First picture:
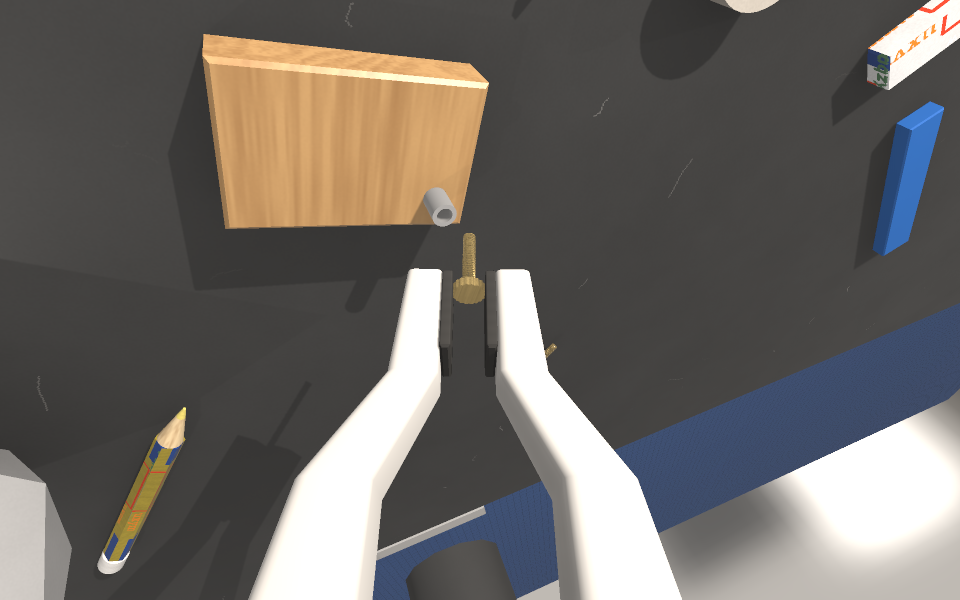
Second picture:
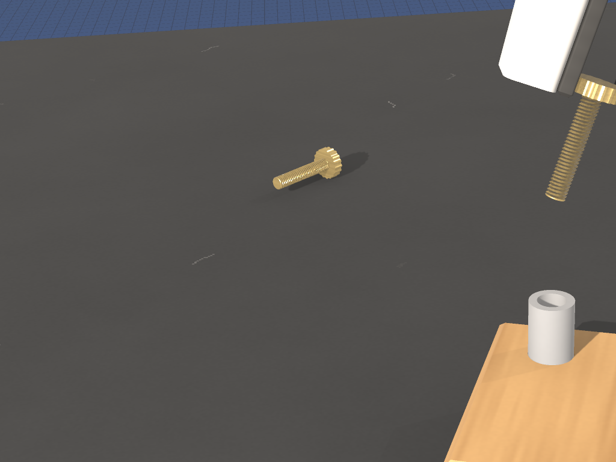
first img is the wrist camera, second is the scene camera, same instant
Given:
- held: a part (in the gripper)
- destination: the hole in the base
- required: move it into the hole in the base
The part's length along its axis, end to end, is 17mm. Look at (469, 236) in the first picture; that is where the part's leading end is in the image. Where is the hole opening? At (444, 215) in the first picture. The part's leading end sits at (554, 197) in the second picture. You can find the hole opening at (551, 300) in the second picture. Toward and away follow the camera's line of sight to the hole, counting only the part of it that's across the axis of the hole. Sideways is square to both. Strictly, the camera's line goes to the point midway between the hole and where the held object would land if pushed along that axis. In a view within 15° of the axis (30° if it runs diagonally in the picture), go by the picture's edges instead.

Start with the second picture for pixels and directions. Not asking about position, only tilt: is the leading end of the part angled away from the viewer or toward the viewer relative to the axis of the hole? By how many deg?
11° toward

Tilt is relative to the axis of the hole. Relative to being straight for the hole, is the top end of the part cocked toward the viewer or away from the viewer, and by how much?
Away from the viewer, 11°
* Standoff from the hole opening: 19.5 mm

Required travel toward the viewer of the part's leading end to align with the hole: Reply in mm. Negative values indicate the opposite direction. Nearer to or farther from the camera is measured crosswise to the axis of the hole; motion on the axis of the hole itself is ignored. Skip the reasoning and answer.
-6.6
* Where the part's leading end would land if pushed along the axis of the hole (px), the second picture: (552, 321)

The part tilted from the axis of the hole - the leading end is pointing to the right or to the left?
Left

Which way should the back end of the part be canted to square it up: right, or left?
It should be canted left.
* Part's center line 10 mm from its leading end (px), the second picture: (580, 130)
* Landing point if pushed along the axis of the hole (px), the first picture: (444, 194)
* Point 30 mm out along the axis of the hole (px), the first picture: (483, 286)
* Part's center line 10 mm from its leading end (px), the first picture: (469, 269)
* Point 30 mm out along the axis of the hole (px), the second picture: (555, 110)

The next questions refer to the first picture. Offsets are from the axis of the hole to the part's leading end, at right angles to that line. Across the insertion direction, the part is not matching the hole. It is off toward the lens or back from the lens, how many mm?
Toward the lens, 6.0 mm.

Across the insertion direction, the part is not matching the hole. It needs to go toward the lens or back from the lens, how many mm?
Back from the lens, 6.0 mm.
